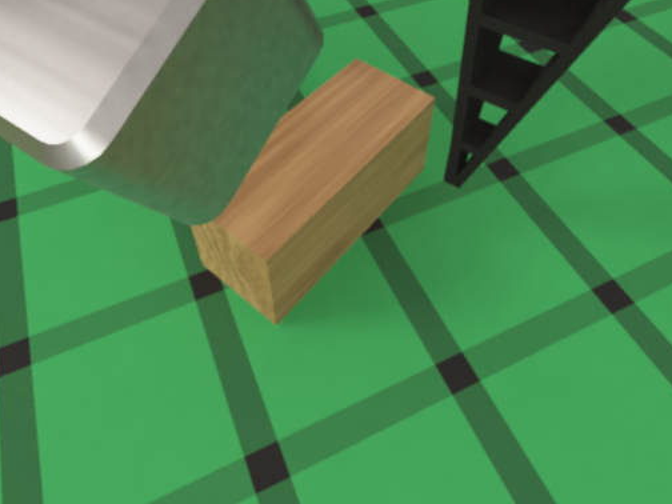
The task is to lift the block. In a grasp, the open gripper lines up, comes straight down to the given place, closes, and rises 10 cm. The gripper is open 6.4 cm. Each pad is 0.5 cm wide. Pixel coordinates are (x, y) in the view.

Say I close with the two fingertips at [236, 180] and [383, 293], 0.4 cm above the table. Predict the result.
It's held firmly, and lifts cleanly.
